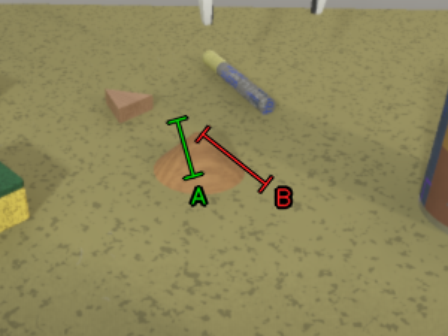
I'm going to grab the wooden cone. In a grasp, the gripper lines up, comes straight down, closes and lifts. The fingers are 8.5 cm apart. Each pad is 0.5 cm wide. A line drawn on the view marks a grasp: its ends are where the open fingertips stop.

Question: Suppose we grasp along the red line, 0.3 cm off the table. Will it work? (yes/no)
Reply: no
